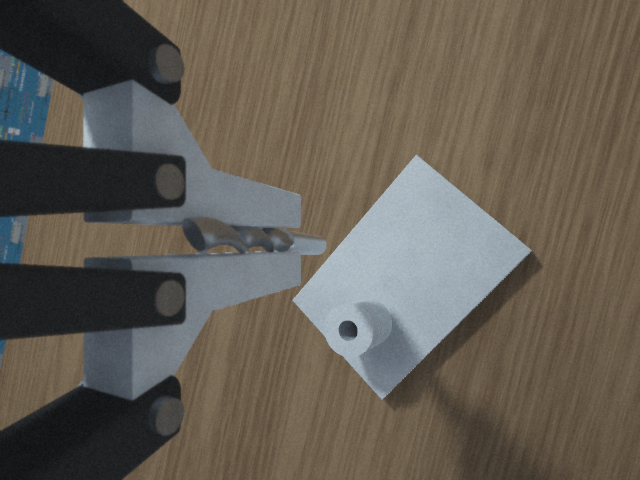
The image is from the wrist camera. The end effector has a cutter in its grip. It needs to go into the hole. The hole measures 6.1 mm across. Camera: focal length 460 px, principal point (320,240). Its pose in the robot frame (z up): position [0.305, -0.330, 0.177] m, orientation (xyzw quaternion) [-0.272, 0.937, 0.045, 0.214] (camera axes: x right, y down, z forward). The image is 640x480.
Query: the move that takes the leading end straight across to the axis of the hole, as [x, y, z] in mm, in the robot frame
[-17.0, 18.9, 0.0]
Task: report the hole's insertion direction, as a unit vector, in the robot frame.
[0.00, 0.00, -1.00]
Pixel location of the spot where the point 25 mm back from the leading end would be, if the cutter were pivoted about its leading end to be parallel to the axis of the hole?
(270,242)
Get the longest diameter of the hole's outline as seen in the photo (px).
21
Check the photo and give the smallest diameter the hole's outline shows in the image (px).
19
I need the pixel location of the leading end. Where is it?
(317,245)
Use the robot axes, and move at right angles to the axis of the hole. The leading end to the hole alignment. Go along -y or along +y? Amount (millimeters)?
18.9 mm +y
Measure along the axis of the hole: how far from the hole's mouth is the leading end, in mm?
12.8 mm
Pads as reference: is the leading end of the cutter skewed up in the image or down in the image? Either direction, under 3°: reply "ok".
ok
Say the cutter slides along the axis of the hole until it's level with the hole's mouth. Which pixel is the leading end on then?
(335,246)
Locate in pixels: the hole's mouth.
(348,330)
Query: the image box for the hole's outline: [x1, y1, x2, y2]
[338, 320, 357, 340]
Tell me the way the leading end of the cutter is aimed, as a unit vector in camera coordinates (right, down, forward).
[0.25, 0.03, 0.97]
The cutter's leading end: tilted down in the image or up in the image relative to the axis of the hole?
up
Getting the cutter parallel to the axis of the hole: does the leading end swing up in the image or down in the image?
down
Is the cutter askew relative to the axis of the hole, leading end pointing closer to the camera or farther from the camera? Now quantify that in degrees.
11° farther
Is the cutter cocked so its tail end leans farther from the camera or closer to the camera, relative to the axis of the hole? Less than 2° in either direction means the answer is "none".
closer
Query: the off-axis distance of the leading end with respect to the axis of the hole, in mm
25.4
